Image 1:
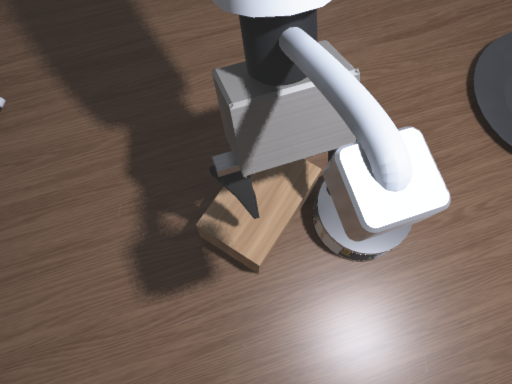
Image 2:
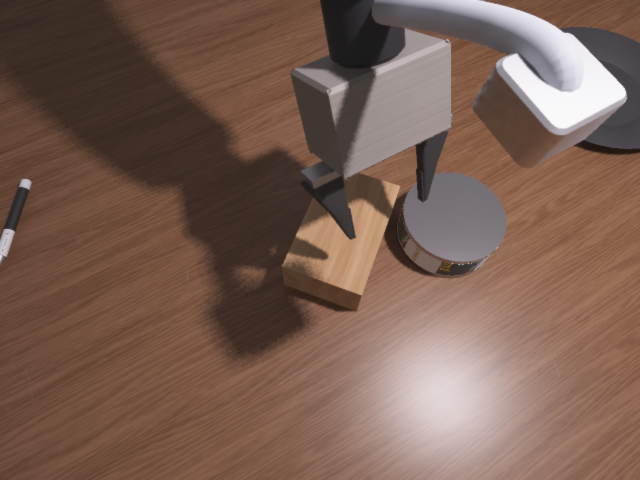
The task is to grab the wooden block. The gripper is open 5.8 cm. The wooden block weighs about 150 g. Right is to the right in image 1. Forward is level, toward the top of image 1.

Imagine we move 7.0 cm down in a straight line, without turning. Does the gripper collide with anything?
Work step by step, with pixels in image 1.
Path of the gripper's tip: (293, 204) to (286, 228)
Height above the table: 7.5 cm to 0.5 cm
After 3.6 cm, a finger hits the wooden block at (255, 225).
Answer: Yes.
